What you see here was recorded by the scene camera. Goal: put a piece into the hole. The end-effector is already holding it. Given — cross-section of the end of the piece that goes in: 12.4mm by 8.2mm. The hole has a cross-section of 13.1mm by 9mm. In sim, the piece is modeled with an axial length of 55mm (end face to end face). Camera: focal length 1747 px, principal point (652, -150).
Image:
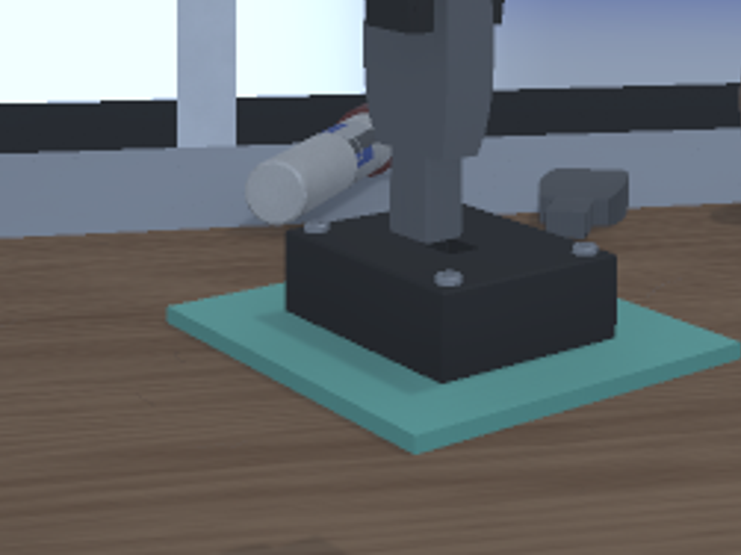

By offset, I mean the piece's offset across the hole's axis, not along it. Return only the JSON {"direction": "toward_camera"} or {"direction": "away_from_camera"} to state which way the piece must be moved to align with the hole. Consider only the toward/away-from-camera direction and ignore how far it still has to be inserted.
{"direction": "away_from_camera"}
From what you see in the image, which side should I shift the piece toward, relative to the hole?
The right
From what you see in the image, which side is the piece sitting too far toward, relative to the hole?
The left
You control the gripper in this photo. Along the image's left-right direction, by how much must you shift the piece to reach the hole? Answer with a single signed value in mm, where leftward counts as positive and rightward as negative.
-5.0 mm
